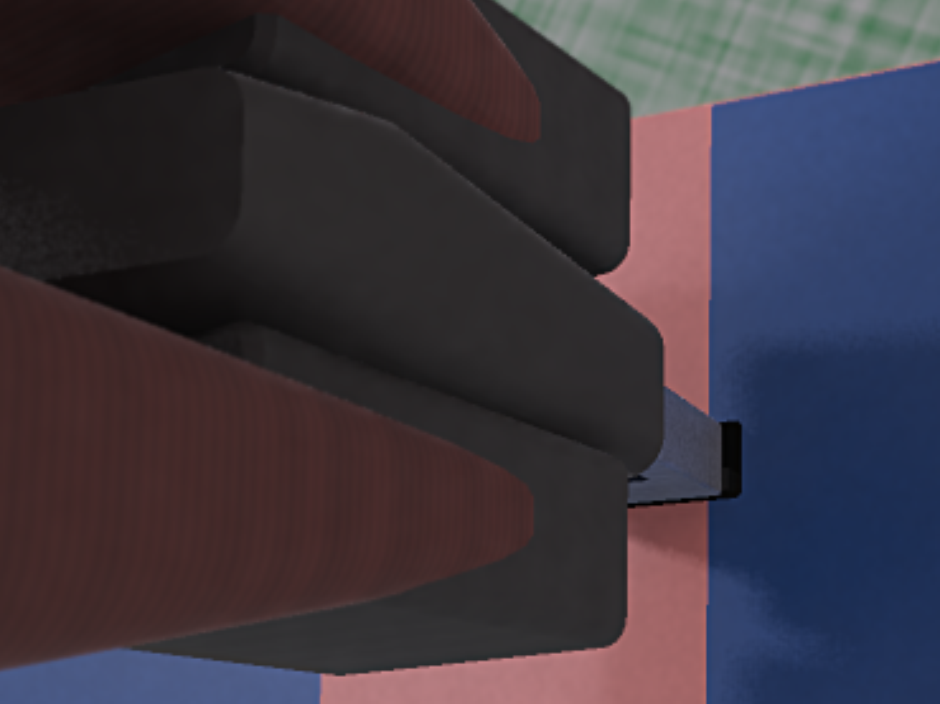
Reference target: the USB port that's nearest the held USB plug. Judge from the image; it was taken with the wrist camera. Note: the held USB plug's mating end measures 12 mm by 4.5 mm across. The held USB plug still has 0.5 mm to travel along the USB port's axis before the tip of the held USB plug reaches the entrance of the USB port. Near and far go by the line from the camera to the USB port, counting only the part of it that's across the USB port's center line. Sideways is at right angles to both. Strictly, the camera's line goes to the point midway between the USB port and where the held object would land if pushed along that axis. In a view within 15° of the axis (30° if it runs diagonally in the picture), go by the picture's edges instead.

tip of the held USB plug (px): (632, 467)
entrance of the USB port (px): (650, 467)
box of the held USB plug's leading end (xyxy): [544, 422, 723, 512]
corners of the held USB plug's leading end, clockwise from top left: (544, 441), (722, 422), (723, 496), (544, 512)
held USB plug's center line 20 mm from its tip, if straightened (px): (410, 361)
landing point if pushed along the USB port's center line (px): (636, 469)
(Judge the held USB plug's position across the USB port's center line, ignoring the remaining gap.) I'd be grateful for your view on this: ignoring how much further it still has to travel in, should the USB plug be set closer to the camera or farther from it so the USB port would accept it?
closer
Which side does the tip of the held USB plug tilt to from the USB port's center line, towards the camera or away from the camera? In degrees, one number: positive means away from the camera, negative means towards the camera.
3
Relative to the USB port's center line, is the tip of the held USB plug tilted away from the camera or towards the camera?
away
